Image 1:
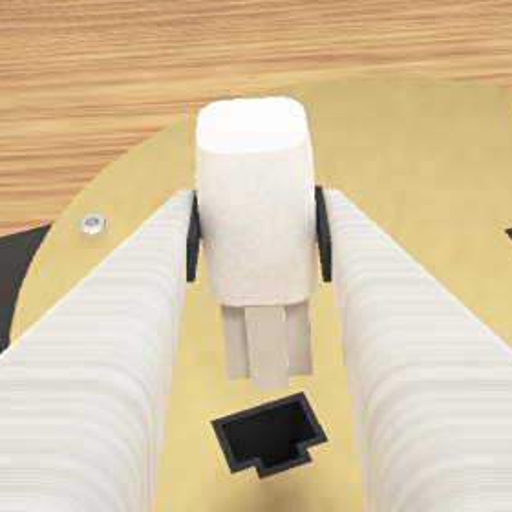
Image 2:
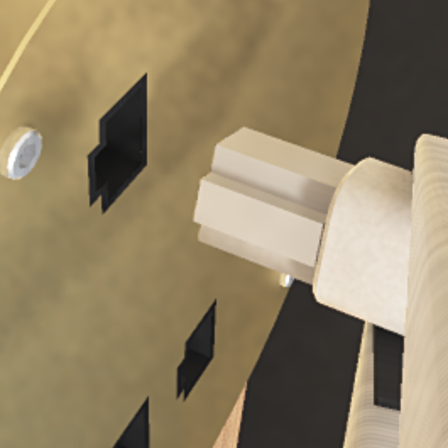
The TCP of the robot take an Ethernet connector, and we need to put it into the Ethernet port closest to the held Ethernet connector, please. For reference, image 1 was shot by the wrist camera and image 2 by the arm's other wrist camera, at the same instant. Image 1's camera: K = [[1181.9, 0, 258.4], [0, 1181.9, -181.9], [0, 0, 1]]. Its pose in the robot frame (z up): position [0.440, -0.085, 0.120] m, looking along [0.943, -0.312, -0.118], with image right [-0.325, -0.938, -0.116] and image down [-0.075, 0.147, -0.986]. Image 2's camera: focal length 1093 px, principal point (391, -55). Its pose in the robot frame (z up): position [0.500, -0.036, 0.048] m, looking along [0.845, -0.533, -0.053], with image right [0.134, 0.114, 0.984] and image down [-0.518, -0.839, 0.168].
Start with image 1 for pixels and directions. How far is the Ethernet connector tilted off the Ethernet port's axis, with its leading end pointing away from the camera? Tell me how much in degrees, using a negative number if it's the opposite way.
1

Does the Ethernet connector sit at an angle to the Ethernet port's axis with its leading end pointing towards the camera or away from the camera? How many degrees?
away, 1°

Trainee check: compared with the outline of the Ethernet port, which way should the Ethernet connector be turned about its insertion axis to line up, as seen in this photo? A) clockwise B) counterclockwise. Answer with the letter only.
B

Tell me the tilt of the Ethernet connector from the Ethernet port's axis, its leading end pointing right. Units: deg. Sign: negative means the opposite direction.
2

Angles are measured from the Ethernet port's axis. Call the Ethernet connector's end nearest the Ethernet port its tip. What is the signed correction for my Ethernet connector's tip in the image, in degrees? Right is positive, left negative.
-2°

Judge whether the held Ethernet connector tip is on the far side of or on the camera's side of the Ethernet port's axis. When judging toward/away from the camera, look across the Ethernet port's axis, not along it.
far side
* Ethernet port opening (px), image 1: (268, 431)
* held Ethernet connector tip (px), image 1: (270, 359)
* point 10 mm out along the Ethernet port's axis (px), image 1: (266, 376)
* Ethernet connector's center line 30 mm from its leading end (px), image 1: (255, 182)
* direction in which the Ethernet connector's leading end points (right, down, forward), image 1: [0.07, 0.93, 0.37]
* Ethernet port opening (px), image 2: (124, 143)
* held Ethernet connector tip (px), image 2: (219, 182)
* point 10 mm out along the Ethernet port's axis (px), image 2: (200, 173)
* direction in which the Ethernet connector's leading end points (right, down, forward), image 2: [-0.92, -0.26, 0.29]
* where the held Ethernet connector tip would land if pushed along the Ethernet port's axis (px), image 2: (127, 145)
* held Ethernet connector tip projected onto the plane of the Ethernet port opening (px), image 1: (272, 425)
